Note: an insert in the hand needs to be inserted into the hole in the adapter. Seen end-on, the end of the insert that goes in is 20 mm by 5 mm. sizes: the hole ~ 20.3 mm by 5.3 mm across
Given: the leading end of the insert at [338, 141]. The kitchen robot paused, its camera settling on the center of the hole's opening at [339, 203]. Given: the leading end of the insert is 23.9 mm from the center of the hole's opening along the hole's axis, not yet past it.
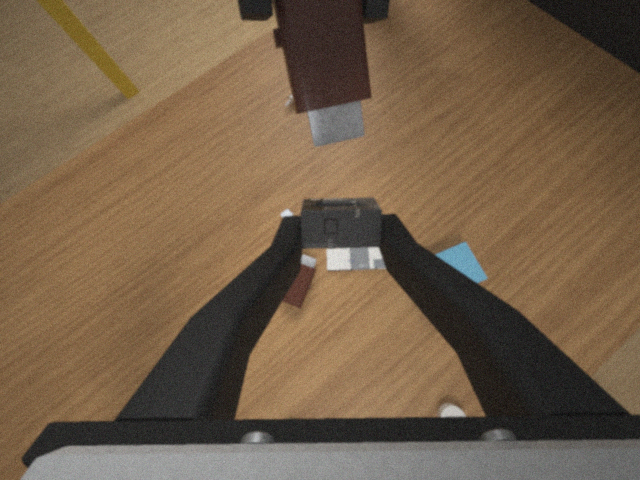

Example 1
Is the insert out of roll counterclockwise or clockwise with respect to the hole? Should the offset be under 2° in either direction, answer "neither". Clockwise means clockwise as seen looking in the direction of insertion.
counterclockwise
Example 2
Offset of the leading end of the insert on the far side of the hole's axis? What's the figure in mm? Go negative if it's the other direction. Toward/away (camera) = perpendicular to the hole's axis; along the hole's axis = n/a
3.4
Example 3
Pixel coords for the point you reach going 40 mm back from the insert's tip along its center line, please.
[318, 16]
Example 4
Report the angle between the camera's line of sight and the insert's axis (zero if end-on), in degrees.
84°
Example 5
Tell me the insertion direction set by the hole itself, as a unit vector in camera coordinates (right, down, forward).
[0.02, 0.91, 0.41]
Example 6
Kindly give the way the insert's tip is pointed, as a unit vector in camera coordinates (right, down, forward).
[0.19, 0.90, 0.40]
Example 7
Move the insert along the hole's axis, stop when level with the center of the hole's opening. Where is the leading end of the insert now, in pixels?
[338, 201]
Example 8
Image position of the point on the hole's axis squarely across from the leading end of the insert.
[339, 142]
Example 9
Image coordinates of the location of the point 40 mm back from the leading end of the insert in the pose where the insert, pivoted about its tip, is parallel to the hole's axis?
[339, 13]
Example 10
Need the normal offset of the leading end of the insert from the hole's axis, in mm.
3.4 mm
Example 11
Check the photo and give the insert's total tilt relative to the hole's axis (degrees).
10°
